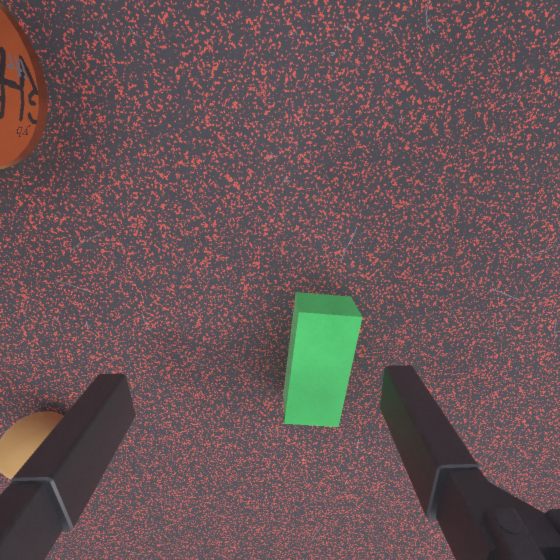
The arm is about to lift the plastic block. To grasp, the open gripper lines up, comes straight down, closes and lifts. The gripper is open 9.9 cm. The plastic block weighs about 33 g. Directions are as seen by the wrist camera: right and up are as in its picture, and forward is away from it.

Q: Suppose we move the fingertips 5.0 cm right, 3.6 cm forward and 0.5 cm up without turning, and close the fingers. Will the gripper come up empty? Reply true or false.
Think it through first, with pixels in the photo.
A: Open fingertips: (263, 358) and (455, 352)
Their height above the table: 0.5 cm
Way in: clear.
The fingers overlap it by 1.6 cm from their tips.
Width at the pads: 2.6 cm
Once gripped, the pads press on it head-on.
Weight: about 33 g
Center of mass: (317, 360), 0.2 cm horizontally from the middle of where it's gripped
The pads can hold that.
Answer: false

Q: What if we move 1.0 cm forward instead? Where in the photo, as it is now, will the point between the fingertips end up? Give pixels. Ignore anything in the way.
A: (258, 383)
